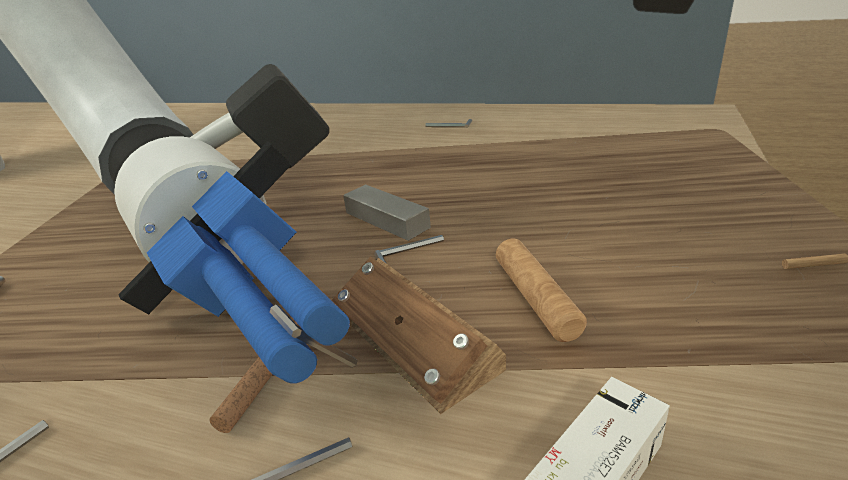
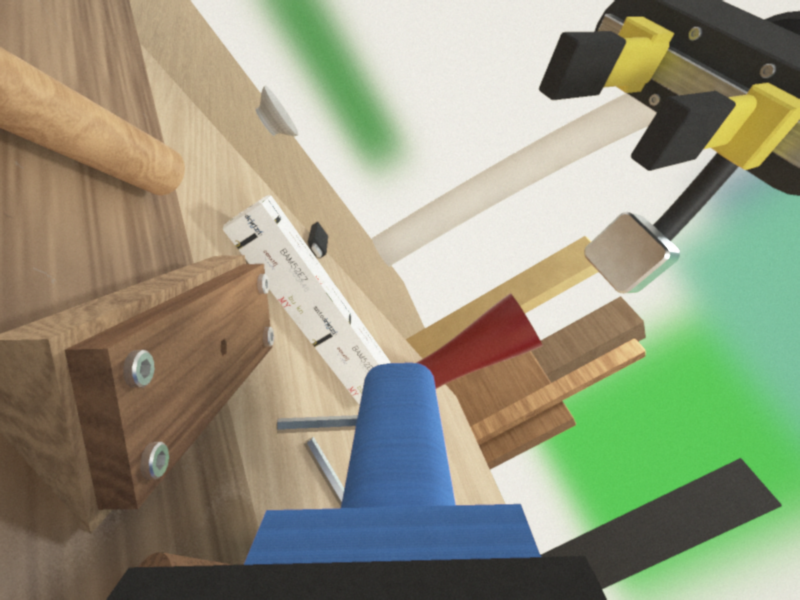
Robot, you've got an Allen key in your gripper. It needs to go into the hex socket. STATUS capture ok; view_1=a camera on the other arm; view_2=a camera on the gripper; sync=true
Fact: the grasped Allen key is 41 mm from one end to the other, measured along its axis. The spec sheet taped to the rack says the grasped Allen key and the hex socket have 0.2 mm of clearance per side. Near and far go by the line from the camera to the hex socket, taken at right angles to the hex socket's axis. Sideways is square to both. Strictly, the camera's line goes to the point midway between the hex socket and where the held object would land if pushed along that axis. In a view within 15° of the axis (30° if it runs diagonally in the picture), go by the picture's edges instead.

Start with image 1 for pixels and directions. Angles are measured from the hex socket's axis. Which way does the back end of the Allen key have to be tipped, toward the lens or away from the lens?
Away from the lens
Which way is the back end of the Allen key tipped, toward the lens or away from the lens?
Toward the lens
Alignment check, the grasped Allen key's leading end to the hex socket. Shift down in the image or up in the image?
up
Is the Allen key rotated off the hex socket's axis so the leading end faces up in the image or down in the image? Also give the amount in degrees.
up, 3 degrees
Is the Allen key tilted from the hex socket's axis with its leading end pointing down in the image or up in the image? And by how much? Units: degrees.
up, 3 degrees
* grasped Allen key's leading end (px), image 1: (353, 362)
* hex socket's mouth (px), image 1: (398, 320)
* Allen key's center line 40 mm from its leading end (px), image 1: (291, 328)
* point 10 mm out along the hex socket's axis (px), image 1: (386, 309)
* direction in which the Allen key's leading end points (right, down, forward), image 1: [0.42, 0.47, 0.78]
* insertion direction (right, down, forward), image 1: [0.48, 0.56, 0.68]
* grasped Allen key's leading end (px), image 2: (277, 425)
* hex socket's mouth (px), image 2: (223, 347)
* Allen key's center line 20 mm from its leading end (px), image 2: (352, 422)
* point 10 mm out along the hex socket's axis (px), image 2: (264, 346)
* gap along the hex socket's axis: 0.9 cm
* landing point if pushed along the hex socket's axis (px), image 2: (242, 426)
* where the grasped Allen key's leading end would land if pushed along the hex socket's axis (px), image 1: (366, 371)
